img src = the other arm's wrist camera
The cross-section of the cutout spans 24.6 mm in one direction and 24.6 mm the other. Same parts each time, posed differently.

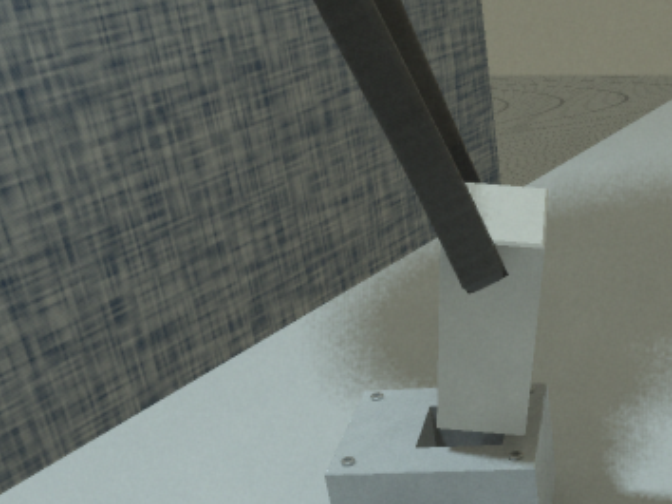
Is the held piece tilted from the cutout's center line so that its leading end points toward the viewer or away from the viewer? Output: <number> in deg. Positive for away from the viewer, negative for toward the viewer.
18.1

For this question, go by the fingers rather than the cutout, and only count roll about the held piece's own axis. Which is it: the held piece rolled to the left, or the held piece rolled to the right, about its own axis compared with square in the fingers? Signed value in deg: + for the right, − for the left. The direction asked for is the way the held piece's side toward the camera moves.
2.9

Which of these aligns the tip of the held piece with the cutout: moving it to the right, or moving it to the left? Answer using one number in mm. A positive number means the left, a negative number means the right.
6

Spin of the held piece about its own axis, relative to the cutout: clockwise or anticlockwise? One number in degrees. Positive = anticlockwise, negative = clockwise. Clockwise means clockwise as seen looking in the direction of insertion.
1.8

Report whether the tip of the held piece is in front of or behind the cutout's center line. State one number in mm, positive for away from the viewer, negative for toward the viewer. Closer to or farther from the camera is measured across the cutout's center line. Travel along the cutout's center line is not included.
-5

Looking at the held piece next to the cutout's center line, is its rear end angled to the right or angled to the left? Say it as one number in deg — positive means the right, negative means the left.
7.4

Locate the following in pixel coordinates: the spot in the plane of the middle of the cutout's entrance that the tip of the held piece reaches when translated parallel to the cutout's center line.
[487, 429]

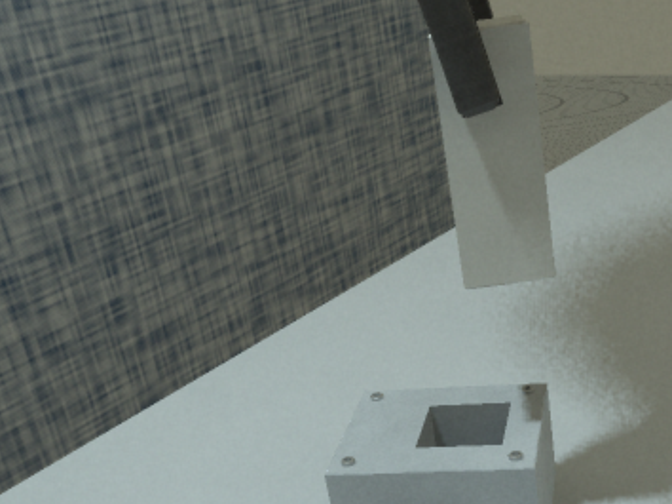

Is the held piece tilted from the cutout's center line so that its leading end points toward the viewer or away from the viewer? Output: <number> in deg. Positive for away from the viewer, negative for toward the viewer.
-3.8

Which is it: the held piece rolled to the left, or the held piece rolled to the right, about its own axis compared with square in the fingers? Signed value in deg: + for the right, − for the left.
8.9

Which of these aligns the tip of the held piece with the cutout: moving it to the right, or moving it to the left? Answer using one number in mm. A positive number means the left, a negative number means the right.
17

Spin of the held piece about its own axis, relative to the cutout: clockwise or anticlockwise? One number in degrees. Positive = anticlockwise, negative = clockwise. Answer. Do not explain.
8.9

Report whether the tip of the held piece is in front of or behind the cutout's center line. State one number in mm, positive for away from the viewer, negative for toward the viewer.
4

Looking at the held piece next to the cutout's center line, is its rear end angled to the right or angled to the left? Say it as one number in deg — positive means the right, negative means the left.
-0.8

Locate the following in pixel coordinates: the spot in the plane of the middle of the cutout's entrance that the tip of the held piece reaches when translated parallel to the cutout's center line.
[523, 410]
